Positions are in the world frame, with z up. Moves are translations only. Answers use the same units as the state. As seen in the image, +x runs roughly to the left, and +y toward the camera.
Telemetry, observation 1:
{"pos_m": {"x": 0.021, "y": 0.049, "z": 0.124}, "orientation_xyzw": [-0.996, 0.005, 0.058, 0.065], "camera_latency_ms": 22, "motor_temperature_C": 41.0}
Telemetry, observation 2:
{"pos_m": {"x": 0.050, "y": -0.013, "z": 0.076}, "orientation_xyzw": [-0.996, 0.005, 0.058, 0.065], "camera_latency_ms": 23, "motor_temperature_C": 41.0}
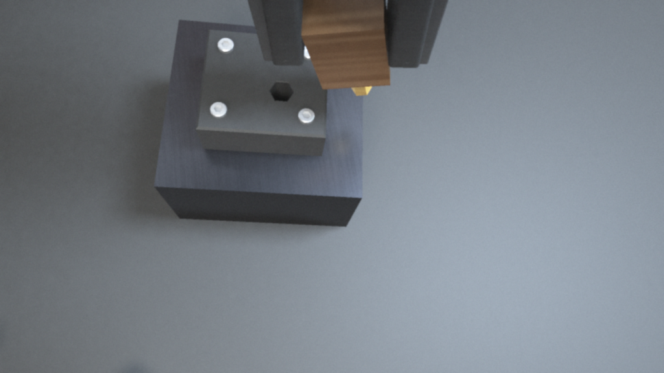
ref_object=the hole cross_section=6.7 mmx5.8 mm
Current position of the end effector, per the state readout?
{"x": 0.050, "y": -0.013, "z": 0.076}

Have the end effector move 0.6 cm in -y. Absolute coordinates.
{"x": 0.050, "y": -0.019, "z": 0.076}
